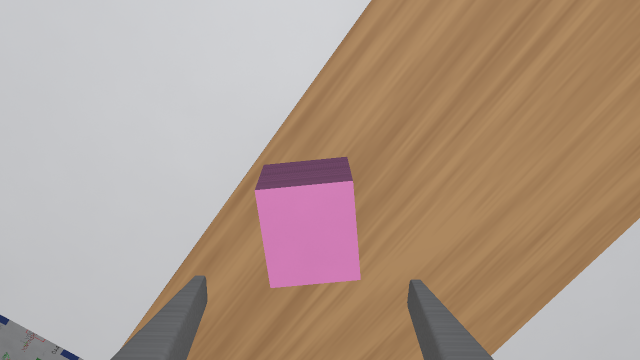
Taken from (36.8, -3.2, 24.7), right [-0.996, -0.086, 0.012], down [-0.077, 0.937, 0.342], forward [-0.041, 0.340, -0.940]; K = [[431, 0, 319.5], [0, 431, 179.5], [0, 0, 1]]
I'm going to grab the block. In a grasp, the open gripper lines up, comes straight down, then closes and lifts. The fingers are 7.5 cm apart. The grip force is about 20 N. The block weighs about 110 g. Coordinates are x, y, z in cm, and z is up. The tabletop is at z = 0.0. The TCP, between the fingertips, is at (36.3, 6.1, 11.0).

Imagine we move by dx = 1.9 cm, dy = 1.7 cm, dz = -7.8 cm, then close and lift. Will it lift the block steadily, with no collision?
No

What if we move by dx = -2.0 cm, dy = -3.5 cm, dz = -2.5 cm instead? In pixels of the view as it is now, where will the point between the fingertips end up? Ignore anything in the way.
(365, 184)

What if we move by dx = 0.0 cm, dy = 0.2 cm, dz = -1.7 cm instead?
(308, 270)
